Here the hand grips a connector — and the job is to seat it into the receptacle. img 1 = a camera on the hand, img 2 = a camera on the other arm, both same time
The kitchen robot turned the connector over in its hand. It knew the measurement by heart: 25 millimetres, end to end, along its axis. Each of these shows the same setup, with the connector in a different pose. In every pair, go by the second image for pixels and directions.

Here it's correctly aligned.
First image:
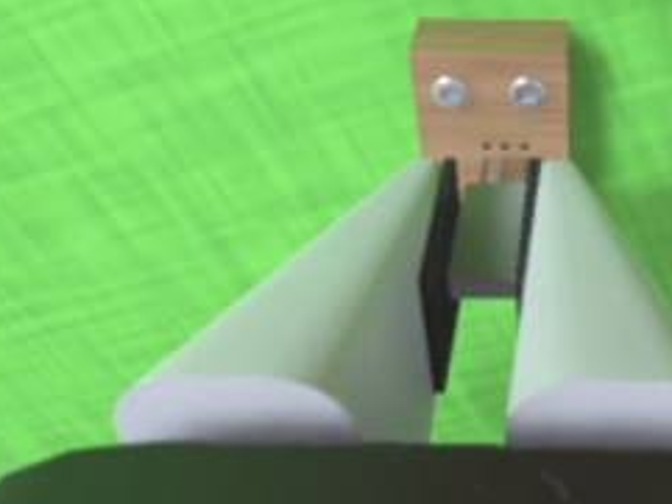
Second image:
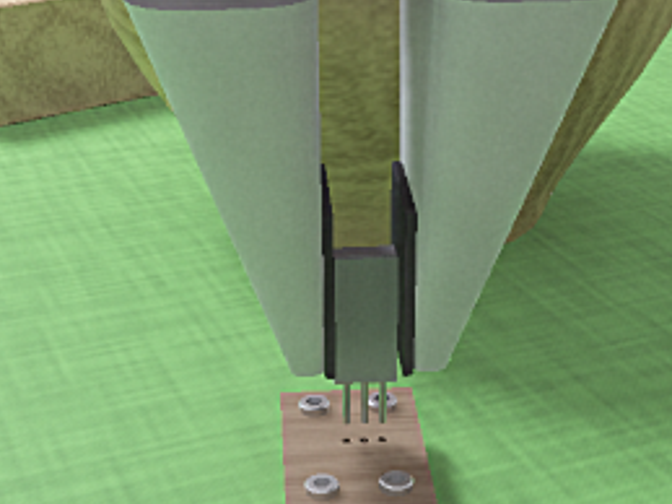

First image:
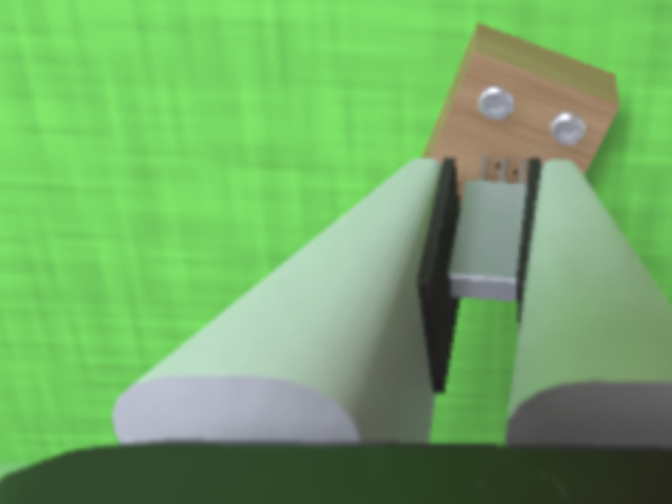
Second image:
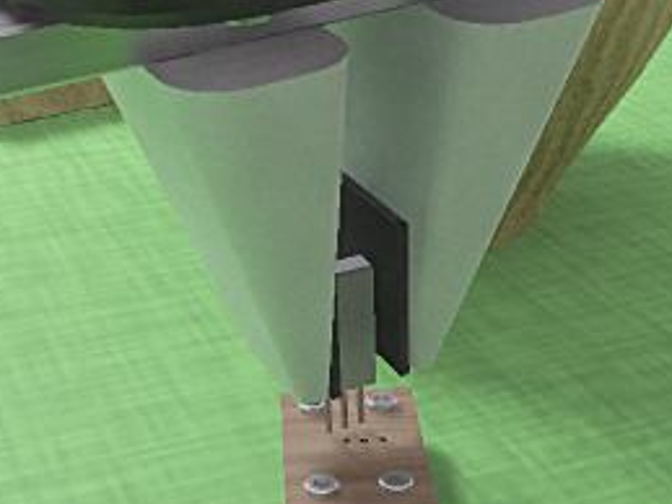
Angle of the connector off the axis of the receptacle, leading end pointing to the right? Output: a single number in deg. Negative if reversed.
2
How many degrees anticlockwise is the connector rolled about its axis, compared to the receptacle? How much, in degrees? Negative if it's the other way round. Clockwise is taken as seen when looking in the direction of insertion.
19
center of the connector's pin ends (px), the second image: (345, 426)
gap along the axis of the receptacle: 1.2 mm

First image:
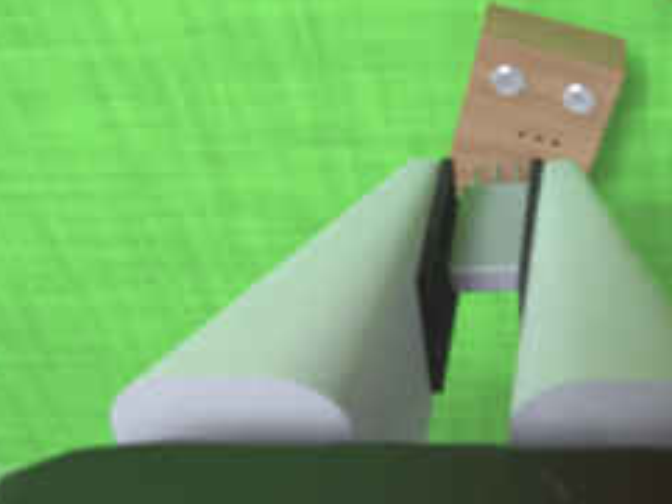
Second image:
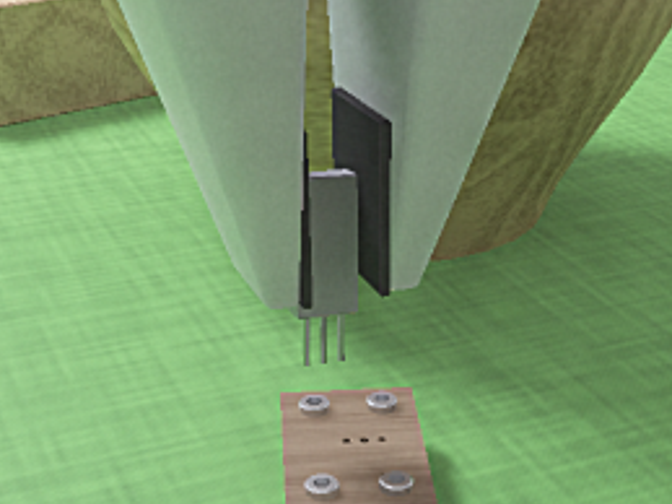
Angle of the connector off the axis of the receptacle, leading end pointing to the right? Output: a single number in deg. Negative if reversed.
-1
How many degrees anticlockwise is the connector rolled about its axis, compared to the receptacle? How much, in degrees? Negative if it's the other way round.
18
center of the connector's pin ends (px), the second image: (323, 362)
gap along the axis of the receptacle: 11.2 mm

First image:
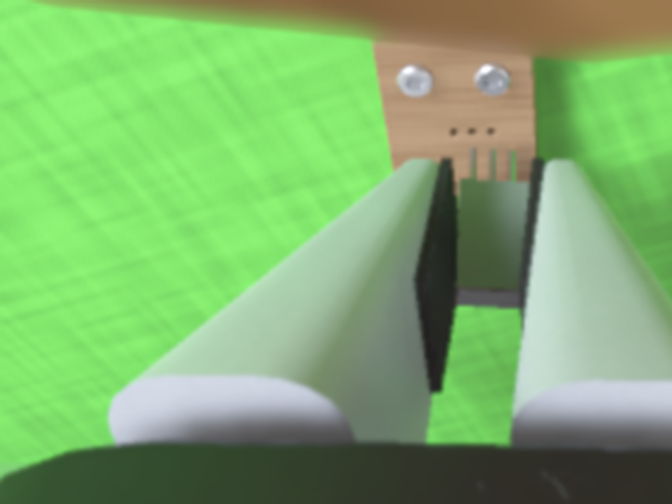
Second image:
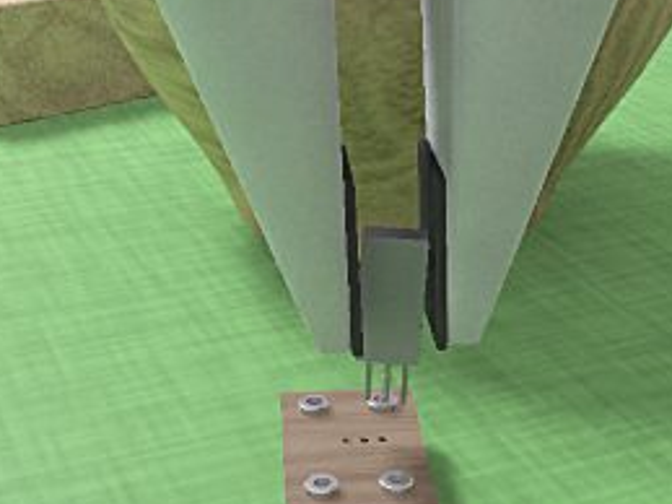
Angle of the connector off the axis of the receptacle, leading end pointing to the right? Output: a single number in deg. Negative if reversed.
-3
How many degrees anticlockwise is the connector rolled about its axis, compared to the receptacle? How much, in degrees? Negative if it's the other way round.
-10
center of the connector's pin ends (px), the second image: (385, 401)
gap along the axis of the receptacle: 5.5 mm

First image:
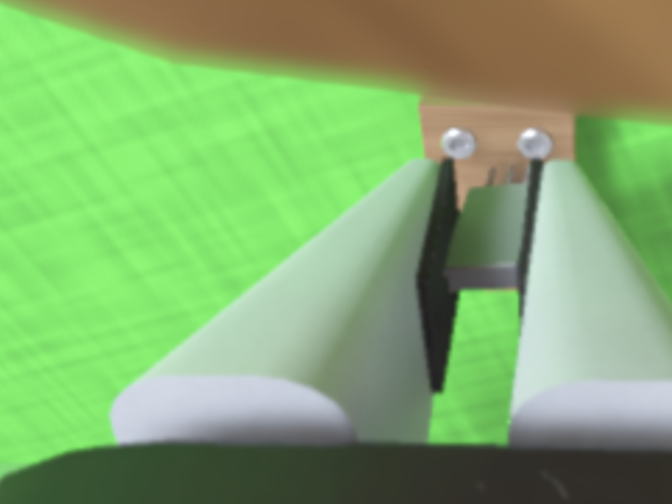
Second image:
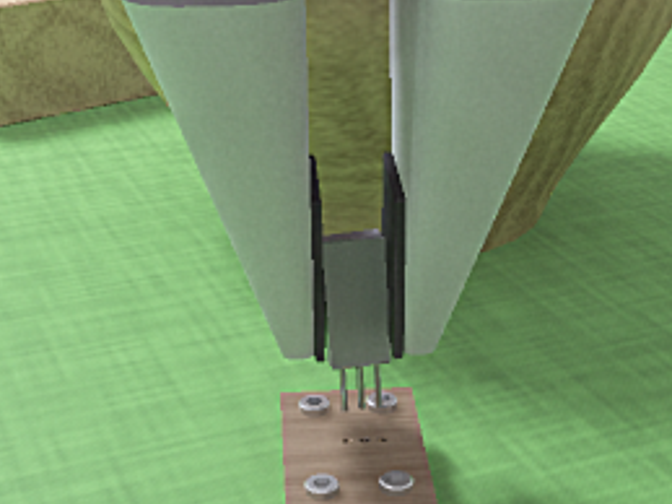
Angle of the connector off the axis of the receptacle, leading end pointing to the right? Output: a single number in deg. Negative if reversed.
3
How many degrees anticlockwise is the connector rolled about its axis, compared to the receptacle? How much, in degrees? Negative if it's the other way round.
7
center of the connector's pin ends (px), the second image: (362, 408)
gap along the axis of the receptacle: 1.7 mm
